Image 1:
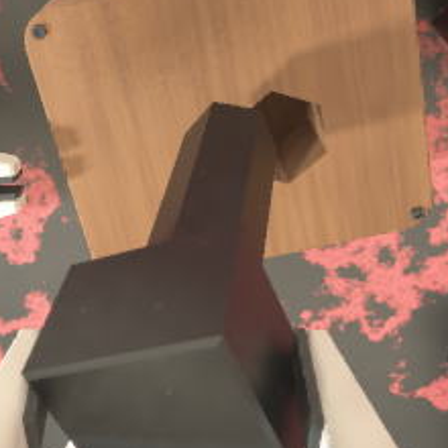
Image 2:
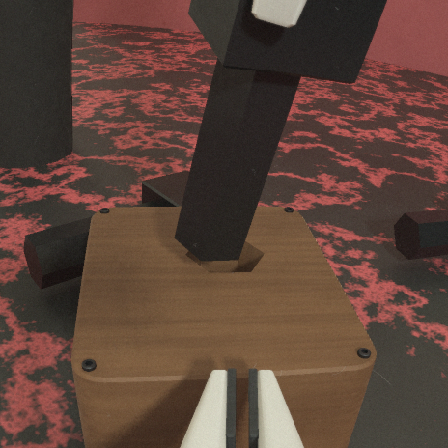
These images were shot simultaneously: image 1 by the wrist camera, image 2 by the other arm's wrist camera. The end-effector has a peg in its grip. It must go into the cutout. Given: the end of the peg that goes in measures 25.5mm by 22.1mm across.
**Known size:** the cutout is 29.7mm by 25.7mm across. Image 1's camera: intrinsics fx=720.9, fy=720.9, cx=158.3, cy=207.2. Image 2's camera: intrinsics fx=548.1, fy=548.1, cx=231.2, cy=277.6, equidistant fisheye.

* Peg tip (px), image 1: (230, 141)
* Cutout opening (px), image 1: (280, 138)
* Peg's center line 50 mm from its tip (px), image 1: (204, 254)
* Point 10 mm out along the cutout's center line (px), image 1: (285, 150)
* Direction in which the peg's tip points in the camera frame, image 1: [0.20, -0.57, 0.80]
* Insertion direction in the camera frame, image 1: [0.02, -0.41, 0.91]
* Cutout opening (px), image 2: (225, 254)
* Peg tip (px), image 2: (211, 237)
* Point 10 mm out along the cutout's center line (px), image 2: (227, 230)
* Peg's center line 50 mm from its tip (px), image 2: (249, 104)
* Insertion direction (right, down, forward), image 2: [-0.07, 0.84, 0.54]
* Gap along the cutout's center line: 15 mm
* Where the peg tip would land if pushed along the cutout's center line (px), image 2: (208, 275)
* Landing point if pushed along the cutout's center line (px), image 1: (227, 124)

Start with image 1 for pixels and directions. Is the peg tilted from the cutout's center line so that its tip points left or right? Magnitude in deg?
Right, 13.3°

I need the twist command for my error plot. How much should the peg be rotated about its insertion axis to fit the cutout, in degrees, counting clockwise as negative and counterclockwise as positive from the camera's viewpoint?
-10.2°

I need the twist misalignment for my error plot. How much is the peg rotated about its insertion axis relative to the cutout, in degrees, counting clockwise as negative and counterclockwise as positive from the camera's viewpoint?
10.2°

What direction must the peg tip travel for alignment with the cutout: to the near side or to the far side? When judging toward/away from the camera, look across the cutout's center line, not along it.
Far side

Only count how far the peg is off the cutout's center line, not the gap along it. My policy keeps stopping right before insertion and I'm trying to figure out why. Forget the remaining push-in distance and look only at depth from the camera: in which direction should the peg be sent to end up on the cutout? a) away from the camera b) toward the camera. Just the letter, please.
a

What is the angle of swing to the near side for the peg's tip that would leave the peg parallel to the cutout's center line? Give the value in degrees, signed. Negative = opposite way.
-6.7

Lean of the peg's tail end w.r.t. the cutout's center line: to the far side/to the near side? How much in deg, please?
Far side, 6.7°

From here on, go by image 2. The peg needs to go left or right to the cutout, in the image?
Right
